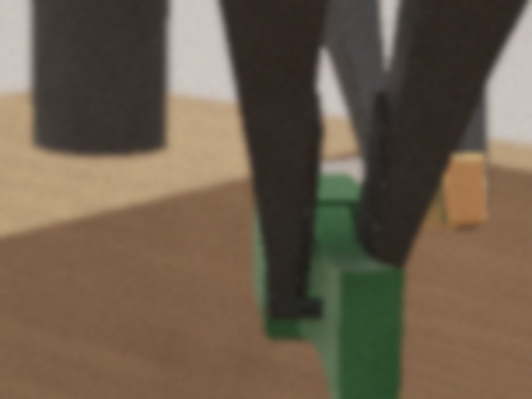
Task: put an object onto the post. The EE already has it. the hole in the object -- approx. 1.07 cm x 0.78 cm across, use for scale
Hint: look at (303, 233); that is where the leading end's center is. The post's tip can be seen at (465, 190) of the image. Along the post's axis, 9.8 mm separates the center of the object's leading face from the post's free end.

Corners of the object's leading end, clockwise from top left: (254, 174), (353, 173), (350, 292), (254, 292)
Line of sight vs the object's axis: 11.0°
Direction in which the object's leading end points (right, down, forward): [0.01, -0.22, 0.98]
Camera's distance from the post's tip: 15.7 cm
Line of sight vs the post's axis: 26.7°
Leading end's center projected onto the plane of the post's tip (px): (279, 232)
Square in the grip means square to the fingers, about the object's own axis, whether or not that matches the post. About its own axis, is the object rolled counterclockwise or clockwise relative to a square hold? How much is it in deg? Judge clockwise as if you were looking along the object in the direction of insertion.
0.0°
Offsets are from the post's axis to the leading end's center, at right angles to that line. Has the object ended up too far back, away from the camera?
No
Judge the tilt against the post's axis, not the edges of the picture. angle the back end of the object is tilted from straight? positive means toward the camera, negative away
+13.2°
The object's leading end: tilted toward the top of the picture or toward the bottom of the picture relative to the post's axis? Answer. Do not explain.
Up
